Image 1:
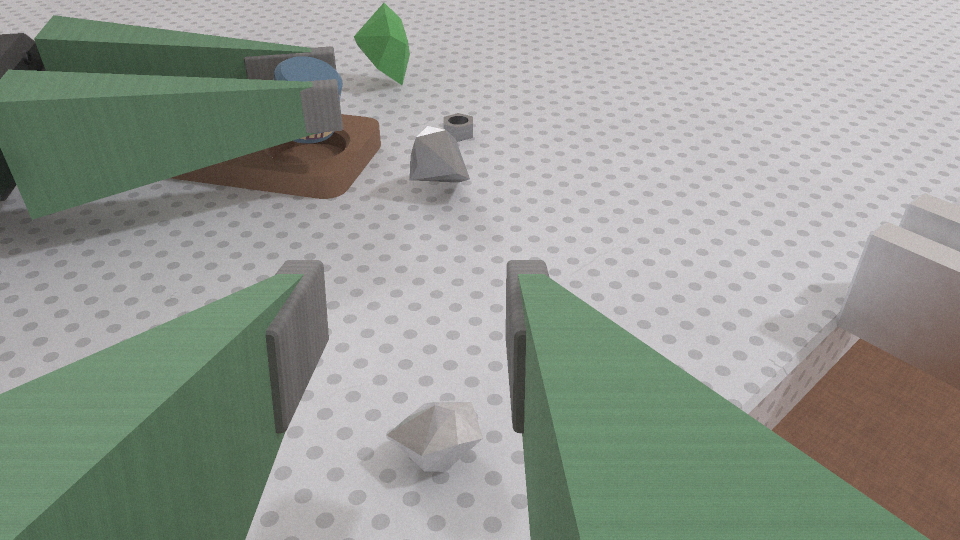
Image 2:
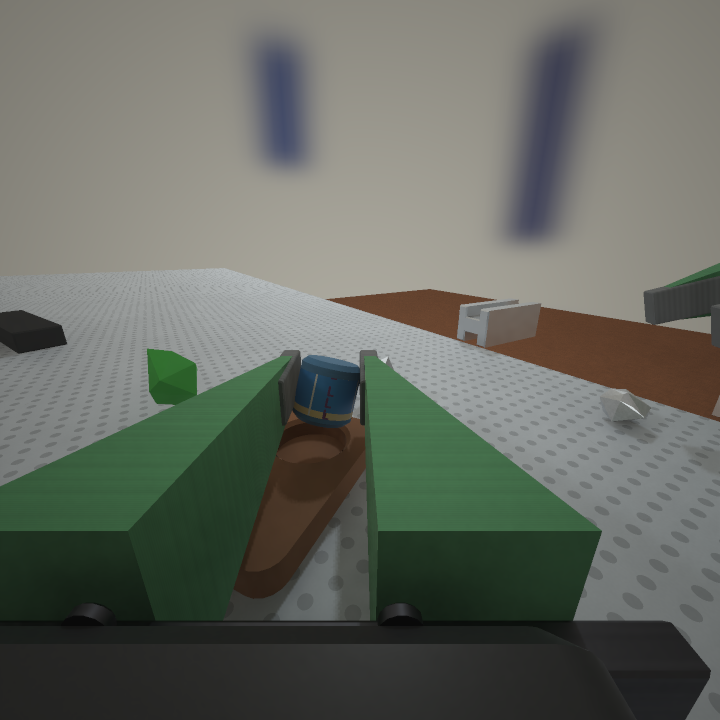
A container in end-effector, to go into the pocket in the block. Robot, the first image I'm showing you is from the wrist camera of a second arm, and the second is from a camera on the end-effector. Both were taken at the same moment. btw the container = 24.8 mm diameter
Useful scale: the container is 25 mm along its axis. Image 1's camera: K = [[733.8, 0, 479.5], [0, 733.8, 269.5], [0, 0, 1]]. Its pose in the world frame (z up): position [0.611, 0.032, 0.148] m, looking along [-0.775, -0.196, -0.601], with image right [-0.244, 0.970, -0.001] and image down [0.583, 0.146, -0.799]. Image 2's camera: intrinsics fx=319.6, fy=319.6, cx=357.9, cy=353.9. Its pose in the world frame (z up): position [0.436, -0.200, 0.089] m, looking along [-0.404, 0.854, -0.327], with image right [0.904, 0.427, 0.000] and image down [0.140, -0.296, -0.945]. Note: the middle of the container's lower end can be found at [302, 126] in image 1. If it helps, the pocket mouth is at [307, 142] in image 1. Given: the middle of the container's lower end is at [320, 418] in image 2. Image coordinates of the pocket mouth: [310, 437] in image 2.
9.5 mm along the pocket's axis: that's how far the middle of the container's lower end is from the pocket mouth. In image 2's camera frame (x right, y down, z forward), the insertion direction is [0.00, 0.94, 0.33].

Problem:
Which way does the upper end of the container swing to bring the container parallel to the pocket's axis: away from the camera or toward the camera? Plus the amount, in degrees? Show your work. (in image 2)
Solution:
If it were straight, the container would be seen about 60° from end-on
It's seen about 73° from end-on
Its upper end leans 73 - 60 = 13° away from the camera, so its bottom points toward the camera
Final answer: toward, 13°
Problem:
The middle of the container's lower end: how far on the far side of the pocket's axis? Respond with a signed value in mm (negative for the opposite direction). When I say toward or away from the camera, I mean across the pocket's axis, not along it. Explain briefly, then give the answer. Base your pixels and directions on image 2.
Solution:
Image 2: bottom at [320, 418], pocket at [310, 437]
Image 1: bottom at [302, 126], pocket at [307, 142]
Let g be the gap along the axis, d the offset away from image 2's camera, and s the offset to the right in image 2
s ≈ 4.8 mm
In image 2 it looks 7.1 mm out along the axis: 0.84 g + 0.55 d - 0.01 s = 7.1
In image 1 it looks -1.0 mm across the axis (right is positive): 1.0 d + 0.09 s = -1.0
Solving: g = 9.4 mm, d = -1.4 mm
Final answer: -1.4
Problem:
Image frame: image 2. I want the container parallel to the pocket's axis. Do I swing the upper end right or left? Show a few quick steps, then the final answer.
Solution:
Bottom at [320, 418]
20 mm back along its center line: [330, 372]
If it were straight, that would be at [318, 374]
The difference has a component of 12.6 px right
At about 2.48 px/mm, that's 12.6 / 2.48 = 5.1 mm
Its upper end leans asin(5.1 / 20) = 15° that way, so its bottom points left
Final answer: left
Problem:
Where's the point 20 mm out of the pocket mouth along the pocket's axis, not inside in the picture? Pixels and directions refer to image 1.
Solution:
[300, 96]
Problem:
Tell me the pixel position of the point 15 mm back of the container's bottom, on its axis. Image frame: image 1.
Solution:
[306, 95]
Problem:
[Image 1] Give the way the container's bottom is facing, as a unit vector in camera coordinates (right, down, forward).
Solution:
[-0.28, 0.65, 0.70]
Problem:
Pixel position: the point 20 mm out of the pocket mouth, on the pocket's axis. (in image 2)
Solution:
[307, 395]
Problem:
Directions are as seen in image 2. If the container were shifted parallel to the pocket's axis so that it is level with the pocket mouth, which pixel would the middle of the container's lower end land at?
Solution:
[321, 438]
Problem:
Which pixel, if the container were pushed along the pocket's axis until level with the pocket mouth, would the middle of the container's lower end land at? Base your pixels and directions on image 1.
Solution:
[305, 148]
